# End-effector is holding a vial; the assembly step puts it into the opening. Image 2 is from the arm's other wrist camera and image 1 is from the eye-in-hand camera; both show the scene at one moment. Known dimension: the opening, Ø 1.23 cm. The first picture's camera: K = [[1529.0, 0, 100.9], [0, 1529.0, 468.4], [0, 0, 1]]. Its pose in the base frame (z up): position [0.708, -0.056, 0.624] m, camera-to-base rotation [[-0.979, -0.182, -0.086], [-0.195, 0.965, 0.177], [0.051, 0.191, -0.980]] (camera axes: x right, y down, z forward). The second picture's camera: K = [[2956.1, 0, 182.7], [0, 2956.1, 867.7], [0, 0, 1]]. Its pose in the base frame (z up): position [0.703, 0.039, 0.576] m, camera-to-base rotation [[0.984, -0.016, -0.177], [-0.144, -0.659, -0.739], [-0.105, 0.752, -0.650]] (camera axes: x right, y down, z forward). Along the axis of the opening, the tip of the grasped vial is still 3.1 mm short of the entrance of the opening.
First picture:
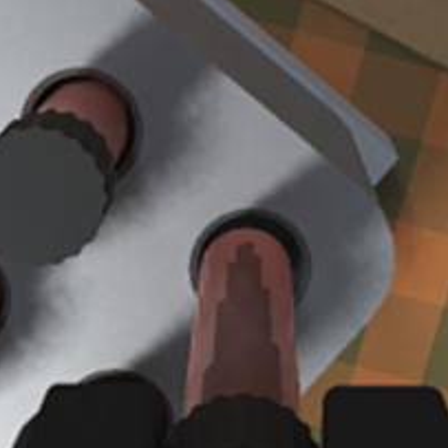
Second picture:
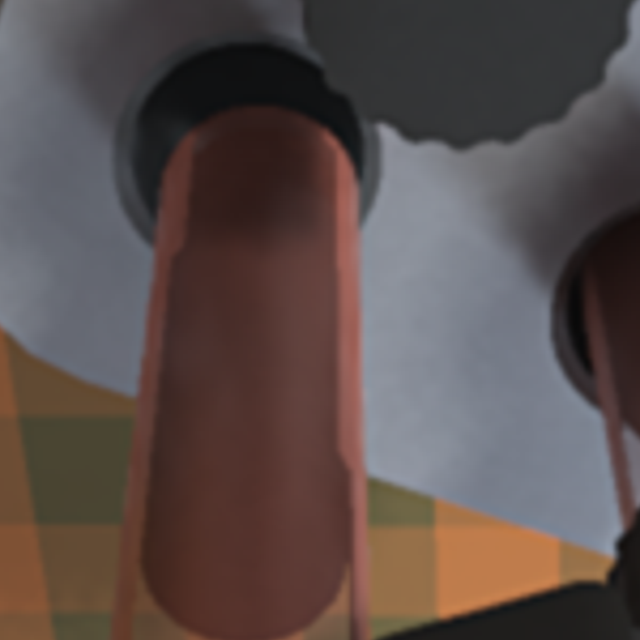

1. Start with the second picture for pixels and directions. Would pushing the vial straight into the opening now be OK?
Yes. It's lined up and straight, so push it straight in.
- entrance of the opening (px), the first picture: [250, 268]
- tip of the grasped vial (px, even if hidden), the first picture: [245, 270]
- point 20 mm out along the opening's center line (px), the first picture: [250, 315]
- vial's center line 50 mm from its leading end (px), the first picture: [242, 433]
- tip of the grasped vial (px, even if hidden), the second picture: [259, 194]
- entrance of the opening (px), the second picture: [247, 162]
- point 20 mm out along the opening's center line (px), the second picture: [241, 337]
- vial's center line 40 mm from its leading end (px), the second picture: [242, 581]
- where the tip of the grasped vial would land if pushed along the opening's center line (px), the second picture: [260, 169]
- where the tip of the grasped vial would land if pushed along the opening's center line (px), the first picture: [245, 263]
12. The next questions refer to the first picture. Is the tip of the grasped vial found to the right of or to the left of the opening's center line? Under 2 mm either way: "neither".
neither
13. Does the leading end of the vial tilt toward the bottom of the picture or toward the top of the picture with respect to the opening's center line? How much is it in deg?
up, 1.8°
